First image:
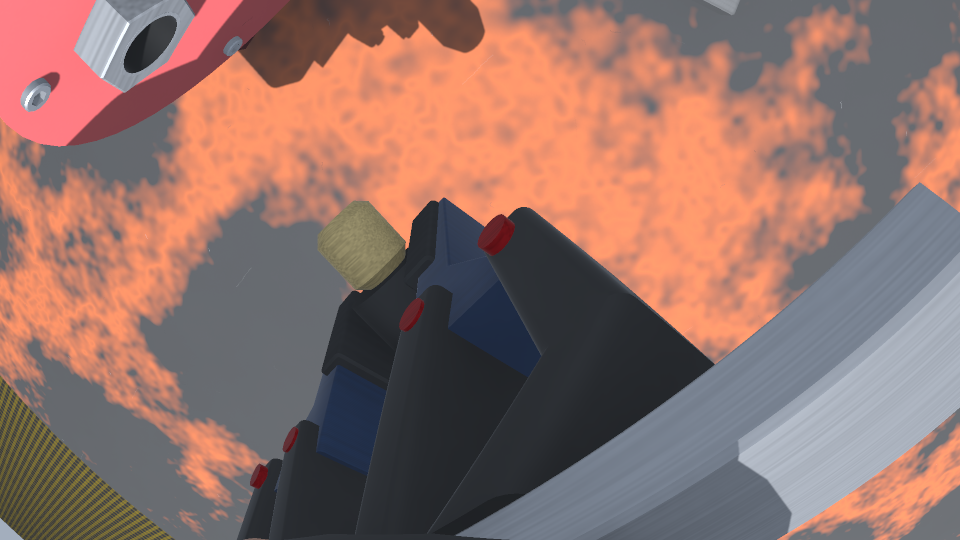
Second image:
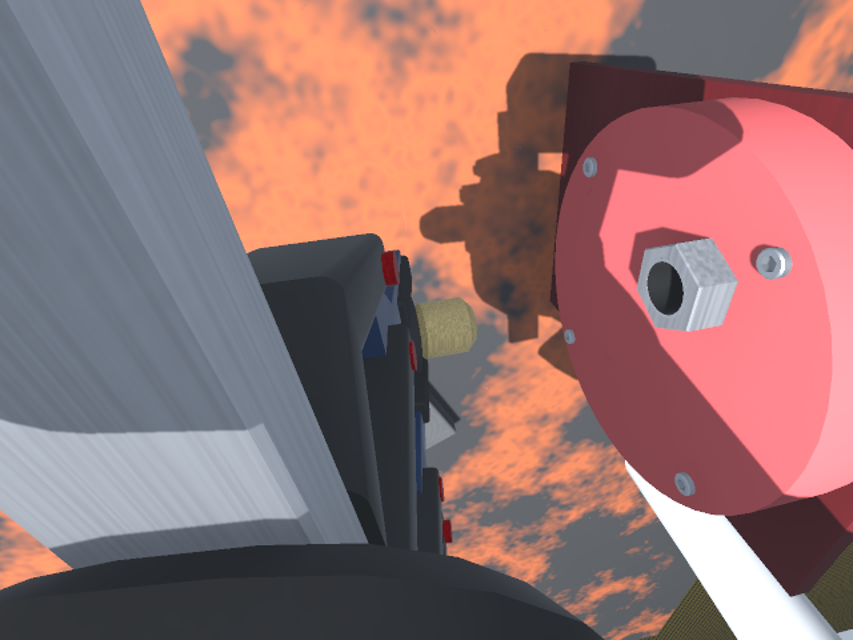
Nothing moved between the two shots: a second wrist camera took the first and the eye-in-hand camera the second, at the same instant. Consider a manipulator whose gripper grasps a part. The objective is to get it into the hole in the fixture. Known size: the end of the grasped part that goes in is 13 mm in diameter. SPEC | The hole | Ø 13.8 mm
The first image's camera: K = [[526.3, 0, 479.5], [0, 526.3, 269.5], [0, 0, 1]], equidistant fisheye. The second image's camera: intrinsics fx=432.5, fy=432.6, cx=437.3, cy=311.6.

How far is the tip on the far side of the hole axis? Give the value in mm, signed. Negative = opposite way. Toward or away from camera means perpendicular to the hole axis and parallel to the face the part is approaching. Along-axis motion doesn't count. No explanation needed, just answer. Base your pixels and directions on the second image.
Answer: -0.3
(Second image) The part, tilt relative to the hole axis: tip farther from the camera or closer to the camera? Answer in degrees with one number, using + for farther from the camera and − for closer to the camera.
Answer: 5
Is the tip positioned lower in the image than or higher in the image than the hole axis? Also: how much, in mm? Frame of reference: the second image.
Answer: Higher, 0.1 mm
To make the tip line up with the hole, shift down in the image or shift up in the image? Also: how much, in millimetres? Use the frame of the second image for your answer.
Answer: Down, 0.1 mm
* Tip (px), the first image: (335, 217)
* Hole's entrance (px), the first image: (150, 44)
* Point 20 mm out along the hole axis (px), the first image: (217, 107)
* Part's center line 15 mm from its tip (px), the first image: (391, 276)
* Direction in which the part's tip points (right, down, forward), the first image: [-0.66, -0.72, -0.23]
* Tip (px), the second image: (470, 323)
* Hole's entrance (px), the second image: (664, 288)
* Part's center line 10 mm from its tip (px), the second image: (429, 329)
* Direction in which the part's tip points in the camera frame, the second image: [0.96, -0.15, 0.22]
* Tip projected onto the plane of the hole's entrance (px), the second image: (664, 288)
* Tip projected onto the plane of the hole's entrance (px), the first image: (149, 45)
